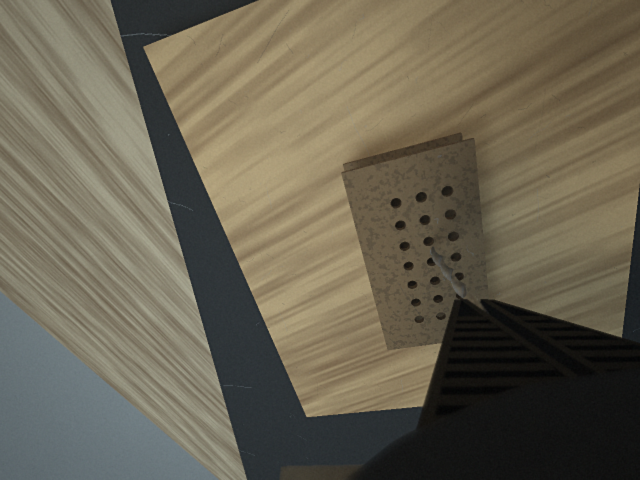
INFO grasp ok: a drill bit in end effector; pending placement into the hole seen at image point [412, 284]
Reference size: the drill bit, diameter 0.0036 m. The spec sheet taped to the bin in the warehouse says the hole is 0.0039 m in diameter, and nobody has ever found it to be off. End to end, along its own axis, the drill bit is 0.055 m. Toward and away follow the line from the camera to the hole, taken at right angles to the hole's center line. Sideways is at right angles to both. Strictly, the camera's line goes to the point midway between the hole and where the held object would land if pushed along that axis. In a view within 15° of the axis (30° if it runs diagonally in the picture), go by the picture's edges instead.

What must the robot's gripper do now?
Swing the drill bit's back end 7° left, pivoting on its leading end. Shift the drill bit 11.2 mm left and 14.1 mm to the far side. Then slide it straight in.

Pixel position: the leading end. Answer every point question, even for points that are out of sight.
(432, 251)

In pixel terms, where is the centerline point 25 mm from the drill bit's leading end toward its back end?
(461, 288)

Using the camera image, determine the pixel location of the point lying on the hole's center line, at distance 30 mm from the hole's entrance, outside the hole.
(427, 337)

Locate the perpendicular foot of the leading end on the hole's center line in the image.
(413, 290)

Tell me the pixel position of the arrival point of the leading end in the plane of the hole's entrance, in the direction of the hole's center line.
(430, 246)
